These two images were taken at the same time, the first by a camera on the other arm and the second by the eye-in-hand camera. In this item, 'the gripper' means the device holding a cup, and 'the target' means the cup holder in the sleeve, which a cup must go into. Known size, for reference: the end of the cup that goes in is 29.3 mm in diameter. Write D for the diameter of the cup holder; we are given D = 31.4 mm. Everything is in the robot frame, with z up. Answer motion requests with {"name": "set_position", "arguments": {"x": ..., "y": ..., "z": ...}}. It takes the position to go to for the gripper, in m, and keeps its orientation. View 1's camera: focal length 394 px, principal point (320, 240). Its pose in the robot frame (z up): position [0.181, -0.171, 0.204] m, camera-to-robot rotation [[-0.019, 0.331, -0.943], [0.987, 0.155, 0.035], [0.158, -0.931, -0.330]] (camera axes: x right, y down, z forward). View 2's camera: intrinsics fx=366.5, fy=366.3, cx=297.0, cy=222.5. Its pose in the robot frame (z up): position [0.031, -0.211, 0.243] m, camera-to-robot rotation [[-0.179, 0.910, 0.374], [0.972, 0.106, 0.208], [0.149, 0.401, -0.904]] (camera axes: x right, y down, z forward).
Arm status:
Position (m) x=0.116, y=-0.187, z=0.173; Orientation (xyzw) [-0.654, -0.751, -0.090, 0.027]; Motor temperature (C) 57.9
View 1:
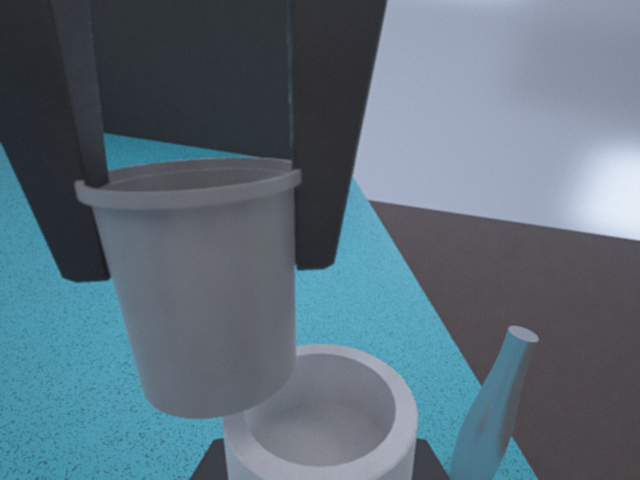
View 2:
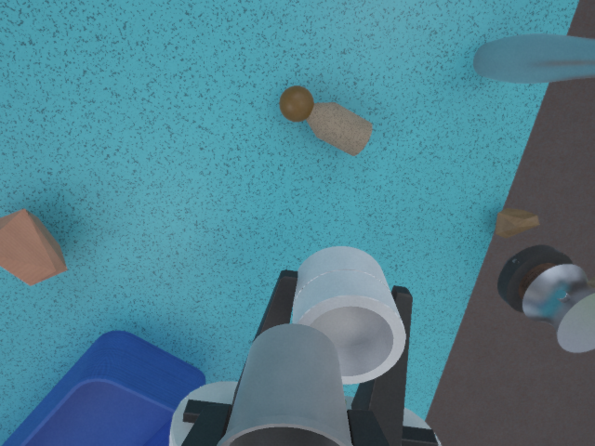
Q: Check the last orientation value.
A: [-0.654, -0.751, -0.090, 0.027]
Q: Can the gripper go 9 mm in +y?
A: {"name": "set_position", "arguments": {"x": 0.116, "y": -0.178, "z": 0.173}}
